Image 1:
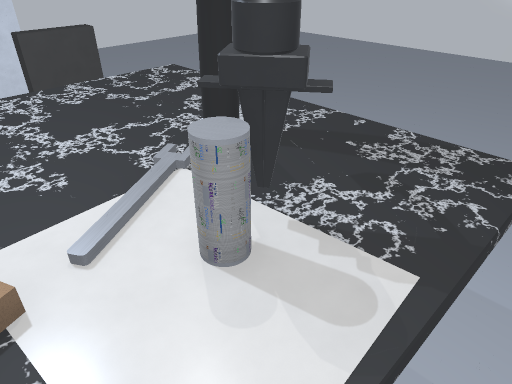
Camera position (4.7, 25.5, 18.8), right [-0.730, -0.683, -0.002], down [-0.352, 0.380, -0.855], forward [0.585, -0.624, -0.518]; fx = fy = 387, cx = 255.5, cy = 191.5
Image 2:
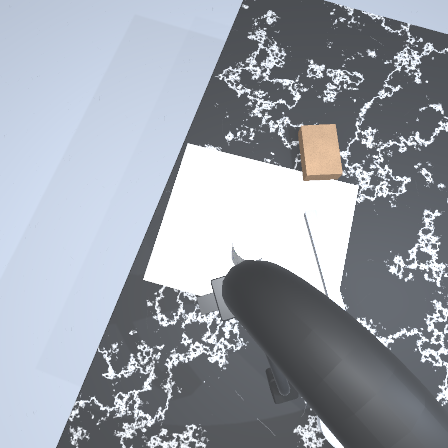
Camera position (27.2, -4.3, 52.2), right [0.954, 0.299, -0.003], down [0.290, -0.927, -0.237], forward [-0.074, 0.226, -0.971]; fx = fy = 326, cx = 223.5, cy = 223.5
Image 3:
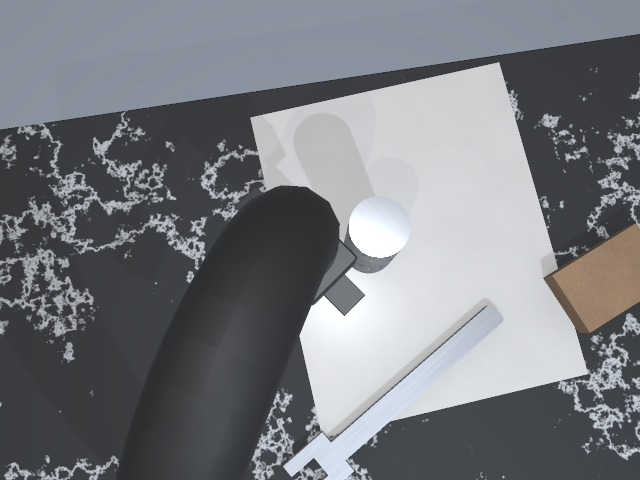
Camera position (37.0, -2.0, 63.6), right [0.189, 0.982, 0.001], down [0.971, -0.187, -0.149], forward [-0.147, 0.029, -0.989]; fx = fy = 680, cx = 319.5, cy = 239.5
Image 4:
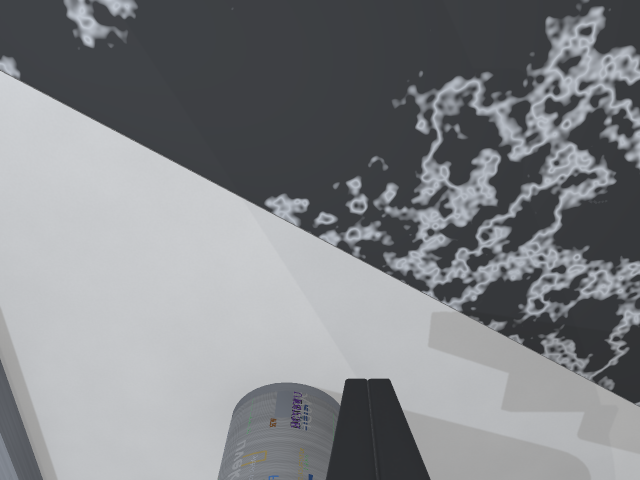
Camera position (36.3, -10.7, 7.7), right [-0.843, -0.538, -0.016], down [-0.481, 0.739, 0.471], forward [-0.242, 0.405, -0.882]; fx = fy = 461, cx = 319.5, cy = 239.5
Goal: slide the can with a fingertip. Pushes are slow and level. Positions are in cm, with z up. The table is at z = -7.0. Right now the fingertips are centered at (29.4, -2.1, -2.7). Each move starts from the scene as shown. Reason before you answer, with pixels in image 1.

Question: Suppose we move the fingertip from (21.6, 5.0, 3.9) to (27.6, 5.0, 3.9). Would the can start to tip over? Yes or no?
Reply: Center of mass: (222, 194)
Path: (278, 179) to (225, 156)
The push is 10.9 cm up, and the edge of the base is 2.6 cm past the center of mass.
Tipping takes table friction over about 0.2, and most tables have more.
Answer: Yes

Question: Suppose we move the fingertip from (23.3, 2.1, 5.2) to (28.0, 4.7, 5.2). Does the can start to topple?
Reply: Center of mass: (222, 194)
Path: (285, 145) to (224, 140)
The push is 12.2 cm up, and the edge of the base is 2.6 cm past the center of mass.
Tipping takes table friction over about 0.2, and most tables have more.
Answer: Yes.
